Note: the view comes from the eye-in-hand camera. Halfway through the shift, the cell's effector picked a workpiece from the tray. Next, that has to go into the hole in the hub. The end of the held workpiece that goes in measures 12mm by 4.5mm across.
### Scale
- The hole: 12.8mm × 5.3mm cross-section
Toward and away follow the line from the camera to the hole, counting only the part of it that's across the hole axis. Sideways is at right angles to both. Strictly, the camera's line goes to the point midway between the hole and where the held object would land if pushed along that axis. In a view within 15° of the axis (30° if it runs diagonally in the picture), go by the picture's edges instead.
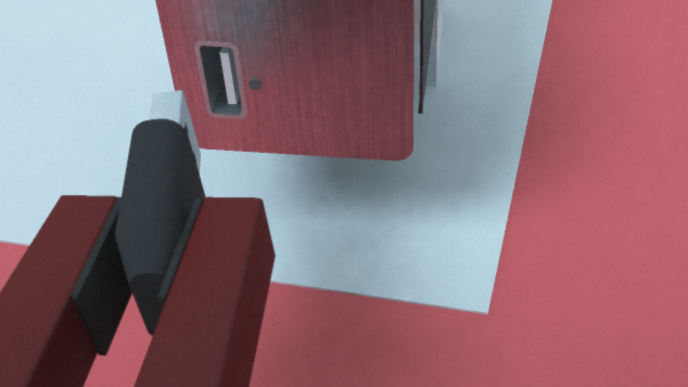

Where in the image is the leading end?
(177, 124)
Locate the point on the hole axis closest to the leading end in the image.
(201, 128)
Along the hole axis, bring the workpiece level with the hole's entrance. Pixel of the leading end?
(198, 77)
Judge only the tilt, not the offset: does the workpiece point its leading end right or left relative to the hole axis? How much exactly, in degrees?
Left, 10 degrees
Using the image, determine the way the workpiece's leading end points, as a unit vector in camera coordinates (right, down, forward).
[-0.19, -0.70, 0.69]
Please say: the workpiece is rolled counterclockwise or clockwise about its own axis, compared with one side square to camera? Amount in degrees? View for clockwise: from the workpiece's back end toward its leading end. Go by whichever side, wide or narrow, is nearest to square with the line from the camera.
Counterclockwise, 18 degrees
